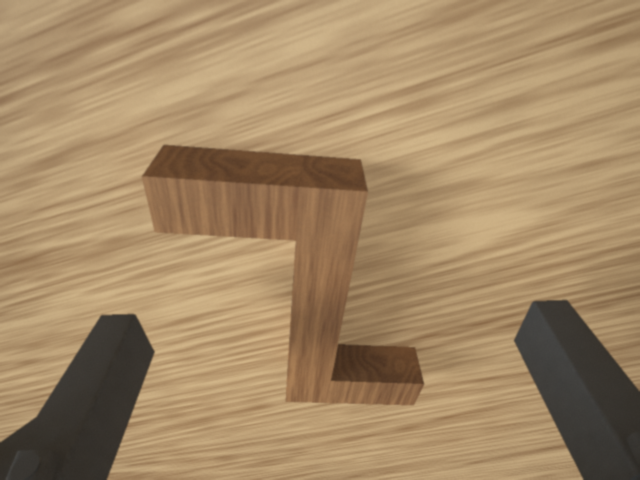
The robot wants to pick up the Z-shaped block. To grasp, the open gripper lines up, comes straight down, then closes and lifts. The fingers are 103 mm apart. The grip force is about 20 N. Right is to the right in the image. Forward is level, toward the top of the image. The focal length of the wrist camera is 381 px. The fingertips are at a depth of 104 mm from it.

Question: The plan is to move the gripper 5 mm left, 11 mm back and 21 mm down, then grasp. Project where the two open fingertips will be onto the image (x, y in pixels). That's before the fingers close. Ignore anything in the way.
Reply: (161, 305) and (468, 295)

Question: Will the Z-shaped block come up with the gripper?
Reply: Yes
